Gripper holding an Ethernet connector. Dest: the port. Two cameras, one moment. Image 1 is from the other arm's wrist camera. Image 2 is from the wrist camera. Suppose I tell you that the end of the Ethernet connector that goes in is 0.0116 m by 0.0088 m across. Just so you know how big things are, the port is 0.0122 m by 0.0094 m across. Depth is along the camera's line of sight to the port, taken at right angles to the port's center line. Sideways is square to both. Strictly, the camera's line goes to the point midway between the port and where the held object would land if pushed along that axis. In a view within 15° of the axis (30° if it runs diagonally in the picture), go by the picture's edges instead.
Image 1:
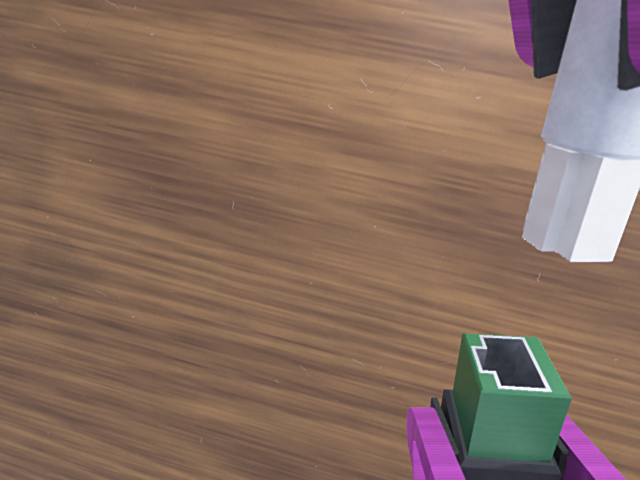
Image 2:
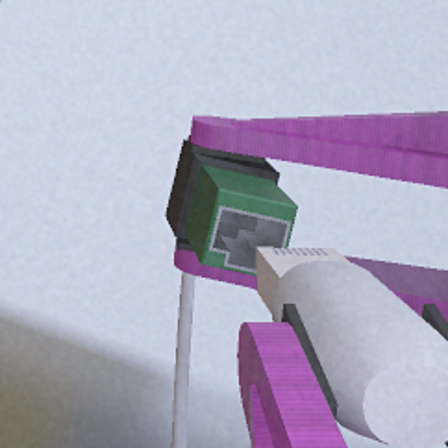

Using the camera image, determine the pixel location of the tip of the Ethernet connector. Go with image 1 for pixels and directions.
(563, 245)

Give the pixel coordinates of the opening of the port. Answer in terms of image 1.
(512, 361)

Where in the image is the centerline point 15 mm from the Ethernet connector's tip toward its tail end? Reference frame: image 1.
(594, 148)

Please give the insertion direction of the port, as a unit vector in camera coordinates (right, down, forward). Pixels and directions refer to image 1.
[0.02, 0.90, 0.43]

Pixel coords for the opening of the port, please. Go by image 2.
(250, 235)

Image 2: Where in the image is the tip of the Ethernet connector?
(295, 269)

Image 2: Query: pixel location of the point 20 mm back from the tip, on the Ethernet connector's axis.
(339, 321)

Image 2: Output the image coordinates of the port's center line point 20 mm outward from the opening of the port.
(284, 283)

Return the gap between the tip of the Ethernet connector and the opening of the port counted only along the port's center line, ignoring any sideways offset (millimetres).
23.3

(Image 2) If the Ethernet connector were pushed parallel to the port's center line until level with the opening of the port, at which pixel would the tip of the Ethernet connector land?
(253, 216)

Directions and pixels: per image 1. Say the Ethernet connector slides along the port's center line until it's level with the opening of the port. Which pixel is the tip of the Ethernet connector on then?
(532, 361)

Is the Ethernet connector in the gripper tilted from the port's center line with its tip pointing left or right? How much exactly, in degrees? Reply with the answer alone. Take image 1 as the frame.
2° left

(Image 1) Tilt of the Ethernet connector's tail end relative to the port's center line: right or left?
right

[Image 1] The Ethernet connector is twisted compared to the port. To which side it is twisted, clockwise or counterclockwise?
Counterclockwise

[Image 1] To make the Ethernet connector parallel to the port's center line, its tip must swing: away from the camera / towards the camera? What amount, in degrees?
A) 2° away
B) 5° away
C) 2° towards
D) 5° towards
B

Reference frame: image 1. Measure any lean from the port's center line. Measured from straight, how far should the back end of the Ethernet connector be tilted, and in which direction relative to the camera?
5°, toward the camera

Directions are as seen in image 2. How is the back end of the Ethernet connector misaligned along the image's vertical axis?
Tilted up

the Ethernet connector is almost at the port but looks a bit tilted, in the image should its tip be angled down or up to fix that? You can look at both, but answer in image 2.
its tip should be angled up.
